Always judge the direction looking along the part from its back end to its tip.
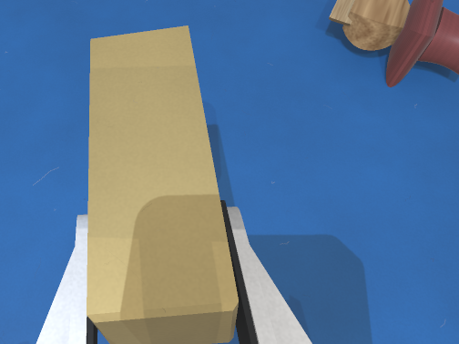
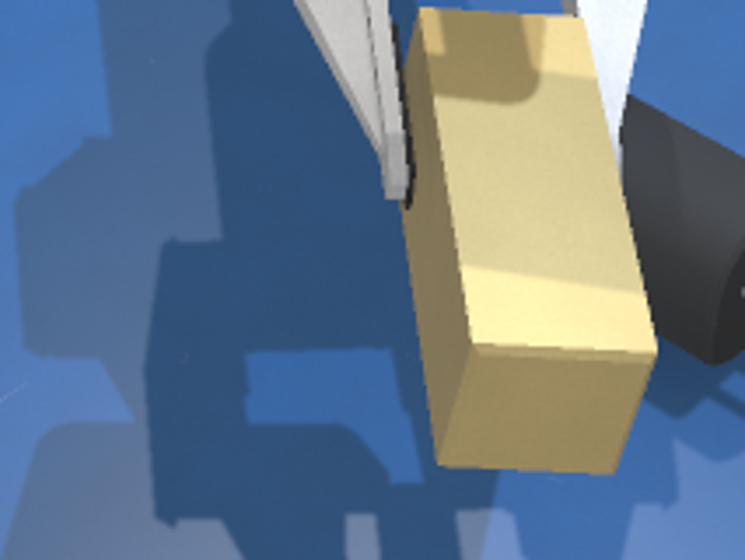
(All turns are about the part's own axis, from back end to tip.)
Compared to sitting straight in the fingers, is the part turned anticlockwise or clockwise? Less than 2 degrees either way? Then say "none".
anticlockwise
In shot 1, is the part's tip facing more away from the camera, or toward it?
away
